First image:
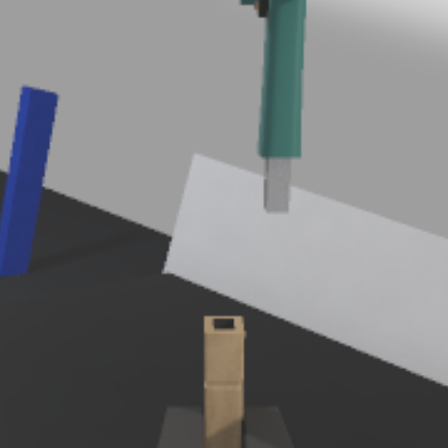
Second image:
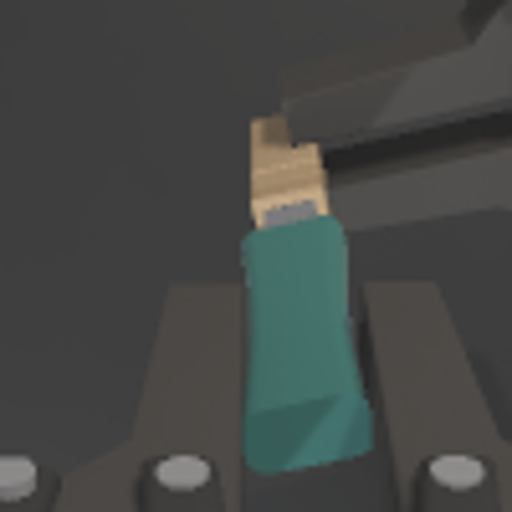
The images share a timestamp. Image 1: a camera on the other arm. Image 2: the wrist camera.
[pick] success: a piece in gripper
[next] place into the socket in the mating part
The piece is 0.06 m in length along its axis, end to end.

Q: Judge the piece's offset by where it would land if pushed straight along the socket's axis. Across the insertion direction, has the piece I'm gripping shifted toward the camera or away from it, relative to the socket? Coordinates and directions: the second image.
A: It has shifted toward the camera.

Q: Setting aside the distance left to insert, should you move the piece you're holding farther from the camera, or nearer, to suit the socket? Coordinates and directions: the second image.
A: Farther

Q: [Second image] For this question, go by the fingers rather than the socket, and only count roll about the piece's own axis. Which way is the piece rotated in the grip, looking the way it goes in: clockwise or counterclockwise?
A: counterclockwise

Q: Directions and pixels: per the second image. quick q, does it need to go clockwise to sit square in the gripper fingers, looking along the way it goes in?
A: yes
